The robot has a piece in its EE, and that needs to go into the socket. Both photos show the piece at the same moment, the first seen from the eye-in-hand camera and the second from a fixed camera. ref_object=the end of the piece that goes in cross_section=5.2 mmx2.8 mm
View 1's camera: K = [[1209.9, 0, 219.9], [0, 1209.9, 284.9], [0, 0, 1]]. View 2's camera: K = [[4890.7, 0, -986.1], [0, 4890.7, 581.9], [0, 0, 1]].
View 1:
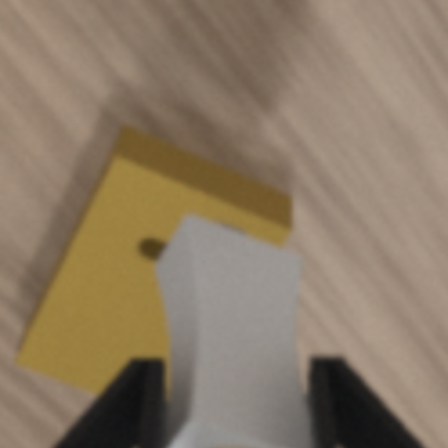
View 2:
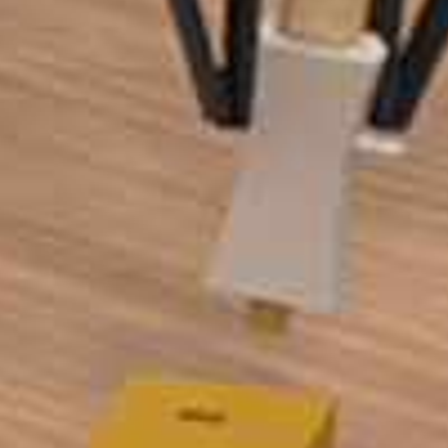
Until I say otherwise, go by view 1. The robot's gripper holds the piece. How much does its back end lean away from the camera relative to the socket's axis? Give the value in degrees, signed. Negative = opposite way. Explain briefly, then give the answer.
Tip at x=227, y=234
30 mm back along its center line: x=237, y=427
If it were straight, that would be at x=211, y=412
The difference has a component of 12.5 px away from the camera
At about 7.49 px/mm, that's 12.5 / 7.49 = 1.7 mm
Its back end leans asin(1.7 / 30) = 3° that way, so its tip points toward the camera
Answer: 3

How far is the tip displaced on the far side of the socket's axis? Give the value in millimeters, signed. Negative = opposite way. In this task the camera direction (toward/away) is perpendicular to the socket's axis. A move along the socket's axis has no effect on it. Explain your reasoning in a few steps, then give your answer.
View 1: tip at x=227, y=234, socket at x=159, y=253
View 2: tip at x=266, y=329, socket at x=200, y=415
Let g be the gap along the axis, d the offset away from view 1's camera, and s the offset to the right in view 1
s ≈ 7.9 mm
In view 1 it looks -3.4 mm out along the axis: 0.59 g + 0.8 d - 0.04 s = -3.4
In view 2 it looks 10.2 mm out along the axis: 0.93 g - 0.37 d + 0.05 s = 10.2
Solving: g = 7.0 mm, d = -9.0 mm
Answer: -9.0

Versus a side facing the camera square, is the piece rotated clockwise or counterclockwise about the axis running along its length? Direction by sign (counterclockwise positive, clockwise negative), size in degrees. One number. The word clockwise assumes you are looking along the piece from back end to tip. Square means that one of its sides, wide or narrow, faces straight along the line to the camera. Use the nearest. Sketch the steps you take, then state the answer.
Across its tip, its midline runs from x=208, y=226 to x=247, y=241
Square to the camera, that would run from x=205, y=235 to x=249, y=233
So it's rolled about 30° clockwise
Answer: -30

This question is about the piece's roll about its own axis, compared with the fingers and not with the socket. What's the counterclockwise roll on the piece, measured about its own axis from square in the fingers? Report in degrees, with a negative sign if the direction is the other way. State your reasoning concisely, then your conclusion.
Across its tip, its midline runs from x=208, y=226 to x=247, y=241
Square in the fingers, that would run from x=205, y=235 to x=249, y=233
So it's rolled about 28° clockwise
Answer: -28

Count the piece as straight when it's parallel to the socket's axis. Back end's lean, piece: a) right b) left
a

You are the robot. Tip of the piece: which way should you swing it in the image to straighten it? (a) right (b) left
a
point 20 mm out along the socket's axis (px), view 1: x=142, y=357
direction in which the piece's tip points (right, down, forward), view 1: [-0.03, -0.66, 0.75]
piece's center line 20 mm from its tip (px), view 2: x=295, y=168
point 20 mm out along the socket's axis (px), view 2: x=211, y=249
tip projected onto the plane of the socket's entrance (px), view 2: x=262, y=386
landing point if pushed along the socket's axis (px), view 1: x=230, y=201
